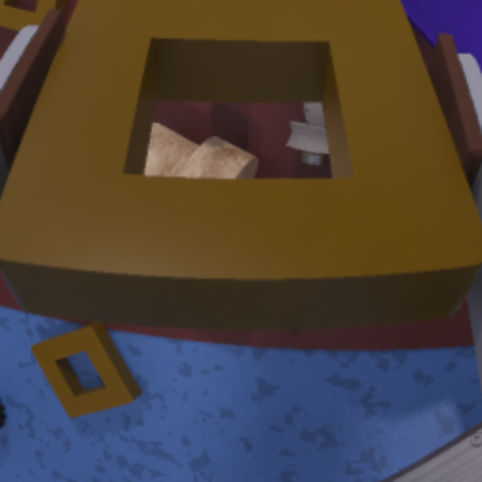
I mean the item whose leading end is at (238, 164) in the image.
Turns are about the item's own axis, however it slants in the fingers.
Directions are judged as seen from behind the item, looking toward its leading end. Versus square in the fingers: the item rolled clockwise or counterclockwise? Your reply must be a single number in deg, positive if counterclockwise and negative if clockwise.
5
